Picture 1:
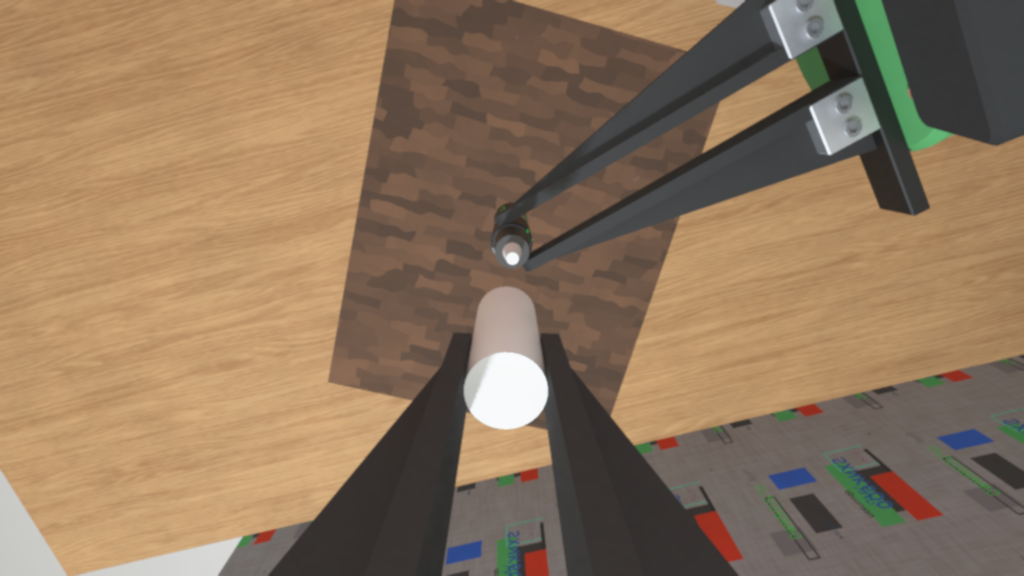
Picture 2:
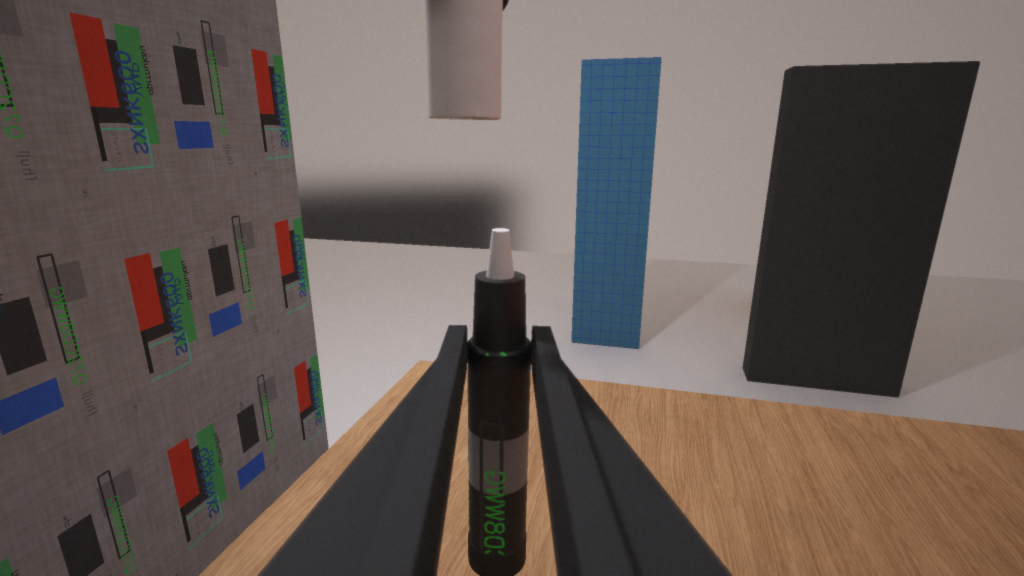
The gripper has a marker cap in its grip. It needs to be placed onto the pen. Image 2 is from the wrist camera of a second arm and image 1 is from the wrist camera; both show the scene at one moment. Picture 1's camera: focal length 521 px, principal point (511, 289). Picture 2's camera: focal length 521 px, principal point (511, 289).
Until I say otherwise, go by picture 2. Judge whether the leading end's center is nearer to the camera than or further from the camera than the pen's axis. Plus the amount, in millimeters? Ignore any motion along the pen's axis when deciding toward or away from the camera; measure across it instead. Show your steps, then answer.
Picture 2: leading end at (464, 118), pen at (500, 229)
Picture 1: leading end at (506, 314), pen at (512, 258)
Let g be the gap along the axis, d the offset away from picture 2's camera, and s the offset to the right in picture 2
s ≈ -7.7 mm
In picture 2 it looks 23.6 mm out along the axis: 0.98 g + 0.18 d + 0.01 s = 23.6
In picture 1 it looks -2.3 mm across the axis (right is positive): -0.87 d - 0.5 s = -2.3
Solving: g = 22.9 mm, d = 7.1 mm
Answer: further, 7.1 mm
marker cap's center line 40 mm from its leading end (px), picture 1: (505, 378)
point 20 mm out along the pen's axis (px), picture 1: (513, 274)
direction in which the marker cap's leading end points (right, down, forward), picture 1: [-0.01, -0.27, 0.96]
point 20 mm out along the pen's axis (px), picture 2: (501, 133)
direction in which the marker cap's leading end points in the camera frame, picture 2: [-0.02, 0.96, 0.29]
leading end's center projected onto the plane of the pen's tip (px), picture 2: (465, 224)
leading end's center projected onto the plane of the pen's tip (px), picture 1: (506, 291)
